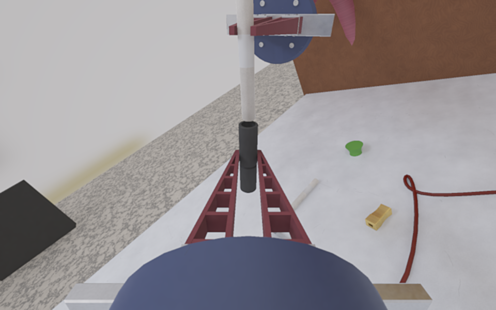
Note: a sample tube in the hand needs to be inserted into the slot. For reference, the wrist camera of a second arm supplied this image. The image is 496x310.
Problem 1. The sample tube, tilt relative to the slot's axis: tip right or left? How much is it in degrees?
Right, 2°
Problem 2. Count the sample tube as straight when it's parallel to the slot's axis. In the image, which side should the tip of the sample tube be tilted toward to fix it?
Left
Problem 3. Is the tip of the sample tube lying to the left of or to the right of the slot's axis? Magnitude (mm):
0 mm
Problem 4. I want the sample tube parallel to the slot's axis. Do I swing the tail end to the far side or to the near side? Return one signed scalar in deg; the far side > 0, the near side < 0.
-1
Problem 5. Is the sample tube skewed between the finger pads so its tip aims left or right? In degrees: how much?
Right, 2°
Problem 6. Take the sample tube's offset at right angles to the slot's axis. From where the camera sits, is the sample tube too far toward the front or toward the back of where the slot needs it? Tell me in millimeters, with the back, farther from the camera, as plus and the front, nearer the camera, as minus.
+4 mm
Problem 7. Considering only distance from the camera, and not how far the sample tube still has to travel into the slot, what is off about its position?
It is too far from the camera
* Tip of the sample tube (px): (248, 119)
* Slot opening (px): (248, 124)
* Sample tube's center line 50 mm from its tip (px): (246, 45)
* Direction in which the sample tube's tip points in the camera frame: [0.04, 0.85, 0.53]
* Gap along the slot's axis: 2 mm
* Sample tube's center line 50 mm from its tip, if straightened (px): (248, 45)
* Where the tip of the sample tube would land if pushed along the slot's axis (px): (248, 121)
